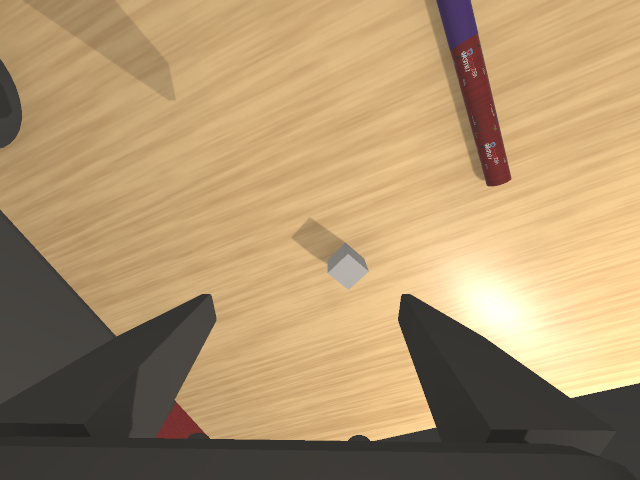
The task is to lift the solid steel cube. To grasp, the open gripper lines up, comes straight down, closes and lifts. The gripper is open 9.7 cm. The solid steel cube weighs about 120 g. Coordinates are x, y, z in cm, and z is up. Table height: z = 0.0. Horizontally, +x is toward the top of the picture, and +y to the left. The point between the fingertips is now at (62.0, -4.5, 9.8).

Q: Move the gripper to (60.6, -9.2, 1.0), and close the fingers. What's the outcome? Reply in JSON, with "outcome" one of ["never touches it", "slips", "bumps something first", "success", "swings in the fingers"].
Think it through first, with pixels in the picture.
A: Open fingertips: (311, 258) and (420, 258)
Their height above the table: 1.0 cm
Way in: clear.
The fingers overlap it by 1.5 cm from their tips.
Width at the pads: 3.4 cm
Once gripped, the pads press on it head-on.
Weight: about 120 g
Center of mass: (346, 265), 0.5 cm horizontally from the middle of where it's gripped
The pads can hold that.
Answer: {"outcome": "success"}

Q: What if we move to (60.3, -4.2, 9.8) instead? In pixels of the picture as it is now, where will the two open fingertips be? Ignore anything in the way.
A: (214, 332) and (390, 333)

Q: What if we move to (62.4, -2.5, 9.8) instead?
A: (174, 299) and (361, 300)

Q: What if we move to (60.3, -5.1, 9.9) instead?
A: (228, 333) and (407, 334)

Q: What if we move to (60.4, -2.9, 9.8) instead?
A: (189, 330) and (365, 331)

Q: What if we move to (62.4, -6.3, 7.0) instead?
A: (261, 273) and (416, 273)

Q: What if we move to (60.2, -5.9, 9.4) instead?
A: (247, 328) and (418, 329)

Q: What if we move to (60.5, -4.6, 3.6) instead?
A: (253, 272) and (375, 272)

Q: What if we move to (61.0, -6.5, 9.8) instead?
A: (254, 323) and (435, 323)
